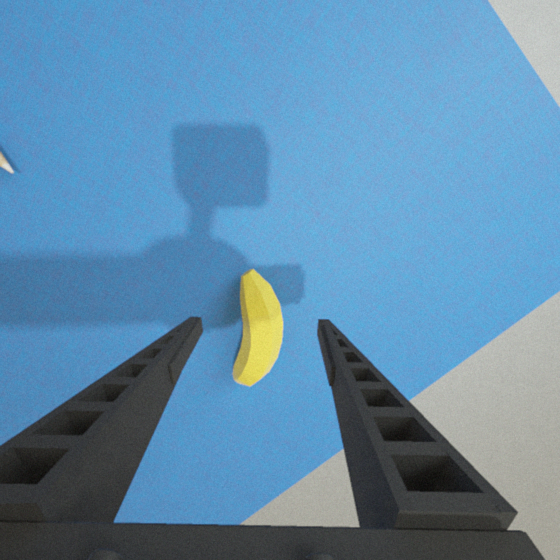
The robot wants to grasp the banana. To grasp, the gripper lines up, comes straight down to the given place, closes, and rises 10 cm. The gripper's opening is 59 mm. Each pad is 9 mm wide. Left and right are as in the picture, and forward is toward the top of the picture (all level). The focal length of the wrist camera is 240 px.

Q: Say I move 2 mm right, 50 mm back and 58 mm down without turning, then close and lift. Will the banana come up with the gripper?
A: Yes.
